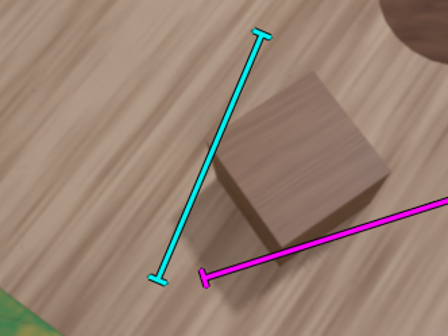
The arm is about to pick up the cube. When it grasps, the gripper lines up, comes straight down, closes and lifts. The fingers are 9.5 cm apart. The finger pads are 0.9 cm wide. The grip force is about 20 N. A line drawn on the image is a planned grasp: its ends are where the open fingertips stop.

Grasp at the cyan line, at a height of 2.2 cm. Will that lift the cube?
No
